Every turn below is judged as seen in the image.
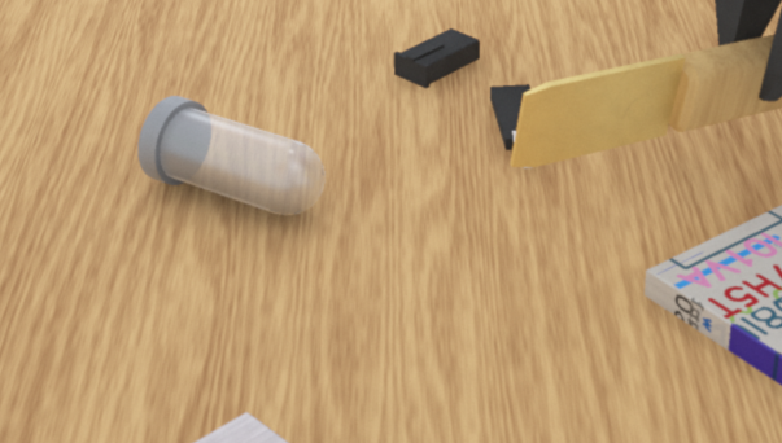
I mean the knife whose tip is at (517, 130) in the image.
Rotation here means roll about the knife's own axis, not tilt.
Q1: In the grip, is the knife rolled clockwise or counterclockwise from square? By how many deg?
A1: clockwise, 6.4°
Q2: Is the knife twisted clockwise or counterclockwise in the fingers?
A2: clockwise
